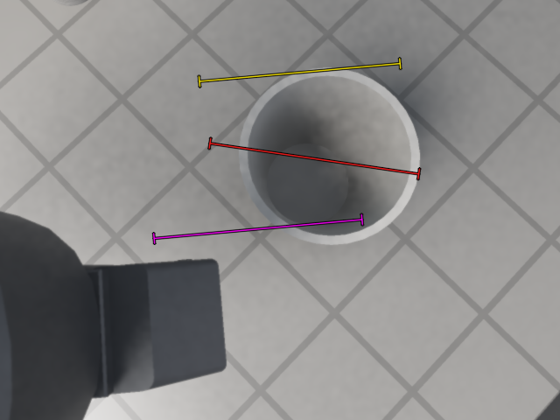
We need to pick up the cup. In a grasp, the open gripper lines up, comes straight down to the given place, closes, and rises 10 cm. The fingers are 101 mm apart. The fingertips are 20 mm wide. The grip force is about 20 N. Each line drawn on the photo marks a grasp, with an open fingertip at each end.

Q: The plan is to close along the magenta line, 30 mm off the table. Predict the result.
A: A finger hits the cup on the way in.
